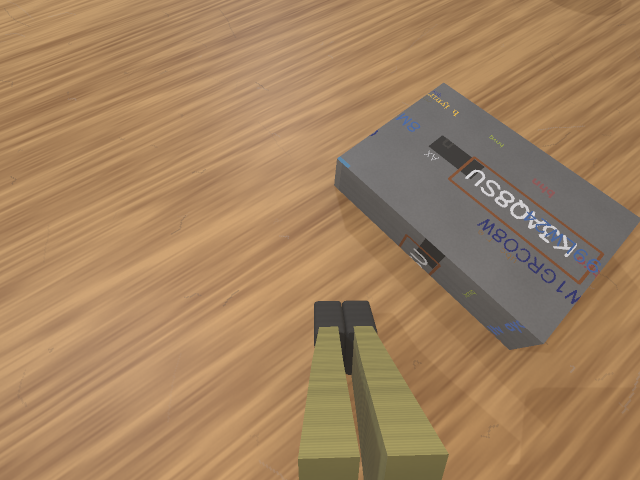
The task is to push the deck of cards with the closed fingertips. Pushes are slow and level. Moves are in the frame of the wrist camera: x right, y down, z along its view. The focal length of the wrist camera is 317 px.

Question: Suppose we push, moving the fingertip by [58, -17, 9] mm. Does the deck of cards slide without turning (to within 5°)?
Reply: No.
